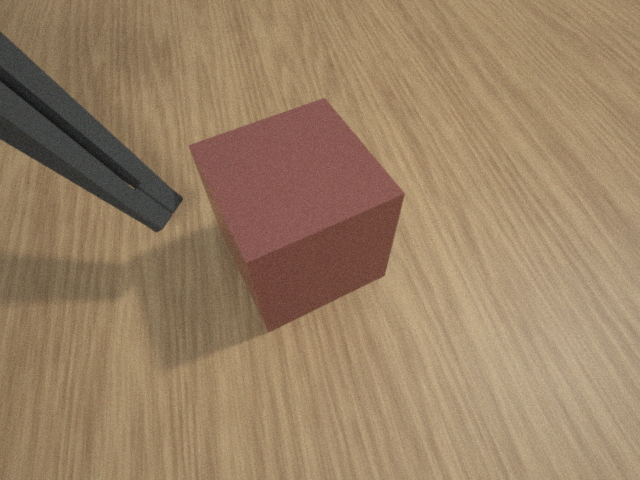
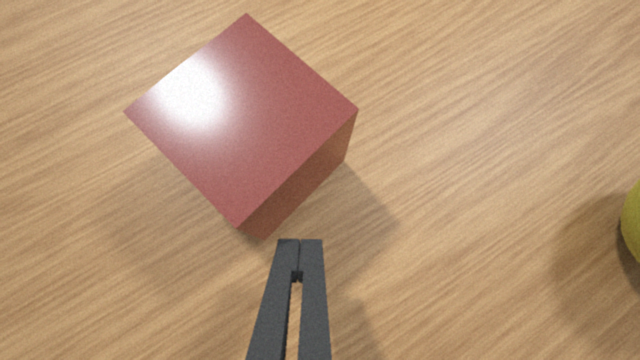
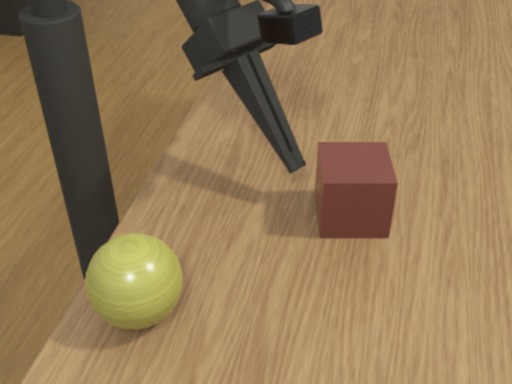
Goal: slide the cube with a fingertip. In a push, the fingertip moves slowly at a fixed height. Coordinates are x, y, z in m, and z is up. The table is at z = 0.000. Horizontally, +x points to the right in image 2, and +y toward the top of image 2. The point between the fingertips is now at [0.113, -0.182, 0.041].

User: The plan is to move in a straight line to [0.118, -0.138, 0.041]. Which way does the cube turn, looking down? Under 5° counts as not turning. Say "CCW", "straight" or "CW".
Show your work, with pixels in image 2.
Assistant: The push goes from [300, 244] to [313, 144].
In image 2, it goes mostly up.
The center of mass is at [256, 141]. Projected to the push's height, it's at [253, 133].
The push's line passes right of the center of mass.
Pushing up, right of the center of mass, turns it counterclockwise.
Answer: CCW
